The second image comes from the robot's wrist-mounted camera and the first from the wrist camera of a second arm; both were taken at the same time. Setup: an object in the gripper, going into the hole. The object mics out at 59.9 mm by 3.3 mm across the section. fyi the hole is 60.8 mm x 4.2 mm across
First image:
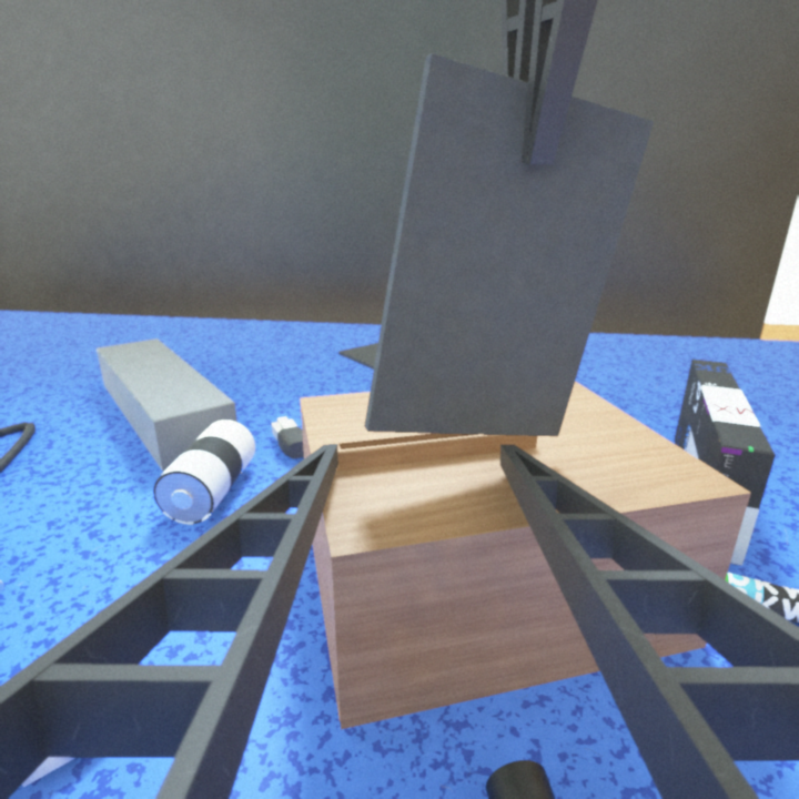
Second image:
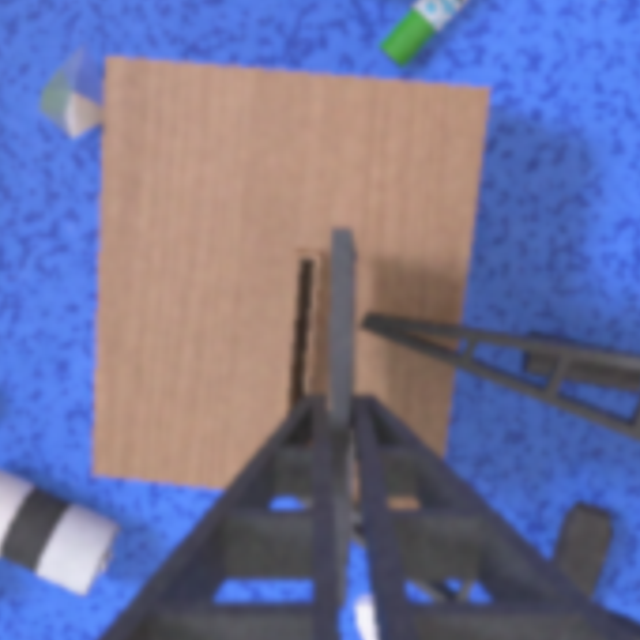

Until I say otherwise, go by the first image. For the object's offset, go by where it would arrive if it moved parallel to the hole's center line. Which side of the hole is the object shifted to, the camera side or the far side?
The camera side, 11.0 mm.

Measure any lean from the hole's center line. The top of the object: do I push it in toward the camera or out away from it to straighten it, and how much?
In toward the camera, 3 degrees

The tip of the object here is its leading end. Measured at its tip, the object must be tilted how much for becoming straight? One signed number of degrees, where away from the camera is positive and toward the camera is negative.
+3°

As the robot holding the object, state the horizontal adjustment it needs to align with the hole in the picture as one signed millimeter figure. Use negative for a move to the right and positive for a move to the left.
+8.4 mm

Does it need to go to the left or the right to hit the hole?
left

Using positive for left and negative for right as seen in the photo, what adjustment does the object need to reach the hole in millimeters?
+8.4 mm

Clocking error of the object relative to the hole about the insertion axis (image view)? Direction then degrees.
CCW 5 deg

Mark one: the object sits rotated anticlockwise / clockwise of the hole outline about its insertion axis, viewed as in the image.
anticlockwise

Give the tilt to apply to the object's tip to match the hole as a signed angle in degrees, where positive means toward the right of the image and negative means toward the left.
+10°

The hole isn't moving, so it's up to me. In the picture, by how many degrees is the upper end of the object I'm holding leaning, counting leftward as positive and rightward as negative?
-10°
